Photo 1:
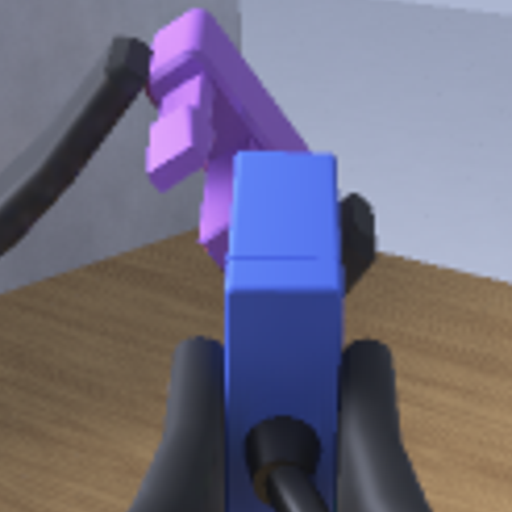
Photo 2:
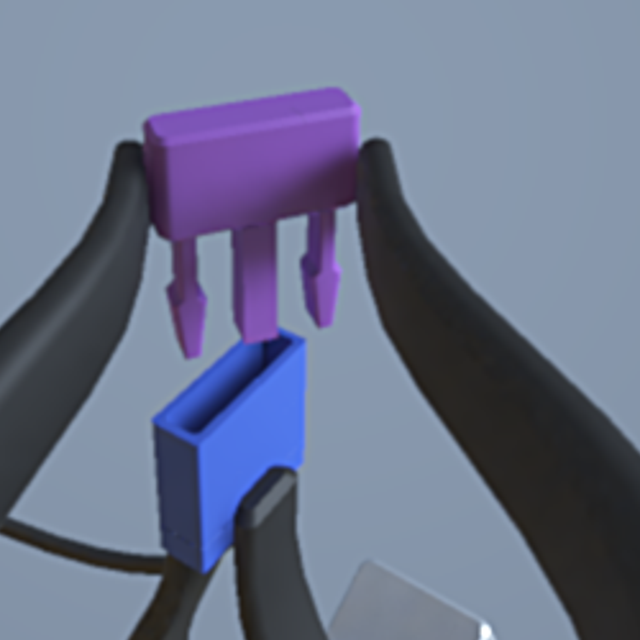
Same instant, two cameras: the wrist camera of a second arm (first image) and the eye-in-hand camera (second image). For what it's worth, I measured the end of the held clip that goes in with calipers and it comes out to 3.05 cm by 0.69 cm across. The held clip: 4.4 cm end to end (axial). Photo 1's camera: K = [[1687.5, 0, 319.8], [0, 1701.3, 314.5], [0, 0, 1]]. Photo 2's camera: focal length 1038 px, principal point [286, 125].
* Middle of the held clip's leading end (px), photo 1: [235, 246]
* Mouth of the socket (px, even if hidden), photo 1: [284, 294]
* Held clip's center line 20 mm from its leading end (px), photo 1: [240, 180]
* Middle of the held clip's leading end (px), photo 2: [254, 330]
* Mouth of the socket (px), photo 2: [232, 377]
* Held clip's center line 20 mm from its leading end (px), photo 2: [254, 236]
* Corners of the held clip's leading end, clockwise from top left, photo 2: [174, 335], [319, 303], [333, 325], [185, 360]
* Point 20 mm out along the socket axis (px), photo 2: [231, 291]
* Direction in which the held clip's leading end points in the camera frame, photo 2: [-0.01, 0.88, 0.47]
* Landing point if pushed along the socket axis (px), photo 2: [255, 393]
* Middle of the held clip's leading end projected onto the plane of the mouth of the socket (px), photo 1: [231, 302]
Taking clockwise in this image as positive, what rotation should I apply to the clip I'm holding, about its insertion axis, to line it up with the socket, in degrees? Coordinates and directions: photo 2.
-35°
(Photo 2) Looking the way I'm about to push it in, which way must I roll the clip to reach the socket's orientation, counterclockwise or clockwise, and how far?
Counterclockwise, 35°.
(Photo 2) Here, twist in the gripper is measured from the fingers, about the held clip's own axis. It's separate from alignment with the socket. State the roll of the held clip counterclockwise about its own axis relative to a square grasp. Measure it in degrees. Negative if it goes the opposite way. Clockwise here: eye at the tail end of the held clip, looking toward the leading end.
19
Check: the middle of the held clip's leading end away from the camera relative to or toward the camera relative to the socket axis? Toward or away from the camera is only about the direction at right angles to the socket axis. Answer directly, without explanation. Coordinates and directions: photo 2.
Toward
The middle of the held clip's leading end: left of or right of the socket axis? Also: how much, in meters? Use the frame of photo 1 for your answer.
0.0060 m left
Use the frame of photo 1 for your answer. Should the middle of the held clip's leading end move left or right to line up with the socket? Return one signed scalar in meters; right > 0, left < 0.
0.0060
